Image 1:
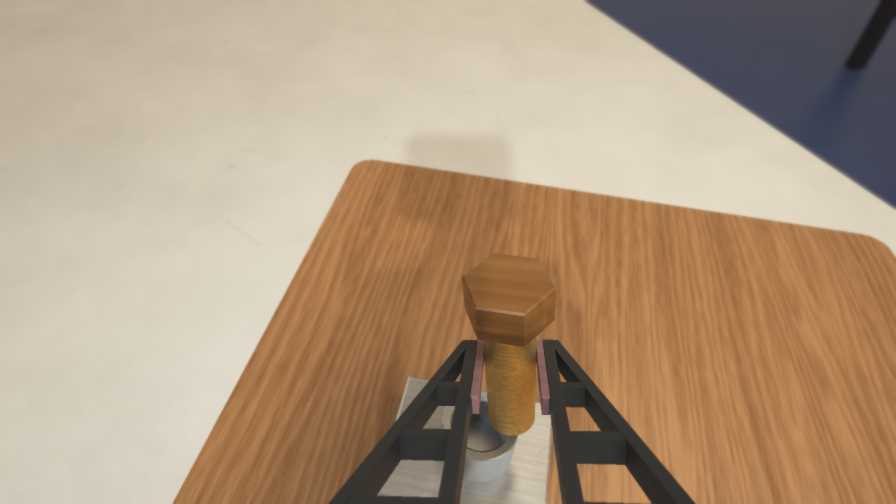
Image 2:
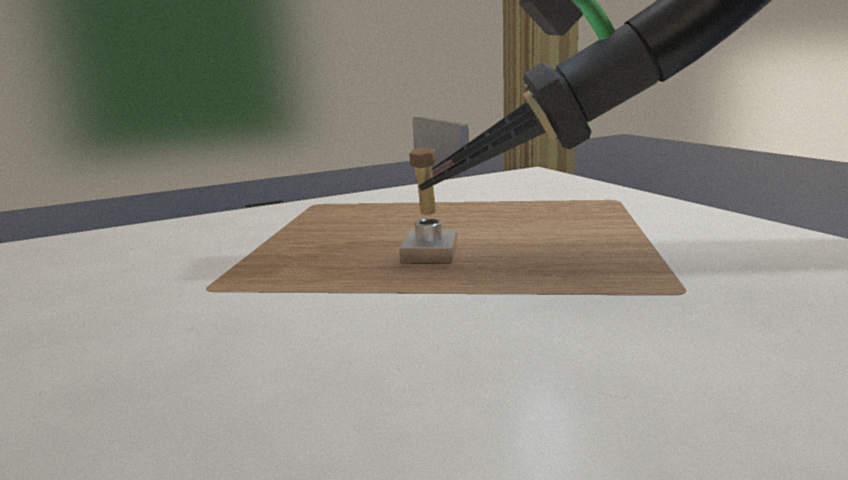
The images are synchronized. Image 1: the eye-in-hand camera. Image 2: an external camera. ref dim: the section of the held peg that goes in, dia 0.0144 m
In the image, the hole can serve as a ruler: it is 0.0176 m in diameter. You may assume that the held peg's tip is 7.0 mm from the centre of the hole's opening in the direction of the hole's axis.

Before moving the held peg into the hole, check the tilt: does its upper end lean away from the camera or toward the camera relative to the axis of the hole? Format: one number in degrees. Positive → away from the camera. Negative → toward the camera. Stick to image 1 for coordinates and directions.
1

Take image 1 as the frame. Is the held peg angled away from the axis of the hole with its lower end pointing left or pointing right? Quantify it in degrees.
right, 9°

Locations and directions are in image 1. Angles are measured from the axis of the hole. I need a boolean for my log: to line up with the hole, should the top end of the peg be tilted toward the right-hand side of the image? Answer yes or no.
yes

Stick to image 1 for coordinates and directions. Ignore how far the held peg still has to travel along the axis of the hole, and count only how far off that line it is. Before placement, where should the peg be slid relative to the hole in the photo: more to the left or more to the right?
It should be slid more to the left.
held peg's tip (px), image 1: [511, 415]
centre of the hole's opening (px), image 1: [480, 423]
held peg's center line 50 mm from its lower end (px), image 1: [508, 302]
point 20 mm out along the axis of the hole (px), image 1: [486, 388]
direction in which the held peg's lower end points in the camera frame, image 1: [0.09, 0.76, 0.65]
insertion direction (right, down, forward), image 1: [-0.05, 0.72, 0.69]
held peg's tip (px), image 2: [428, 211]
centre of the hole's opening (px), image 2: [428, 221]
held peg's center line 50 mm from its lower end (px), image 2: [422, 158]
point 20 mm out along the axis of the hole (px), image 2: [427, 200]
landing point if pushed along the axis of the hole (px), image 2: [428, 219]
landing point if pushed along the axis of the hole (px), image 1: [508, 426]

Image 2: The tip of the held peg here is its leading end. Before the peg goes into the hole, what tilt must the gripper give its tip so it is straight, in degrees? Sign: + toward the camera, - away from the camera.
+8°

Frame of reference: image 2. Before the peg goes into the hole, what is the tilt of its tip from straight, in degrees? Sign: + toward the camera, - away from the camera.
-8°

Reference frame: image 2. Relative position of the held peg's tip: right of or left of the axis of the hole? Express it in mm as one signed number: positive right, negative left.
0.4
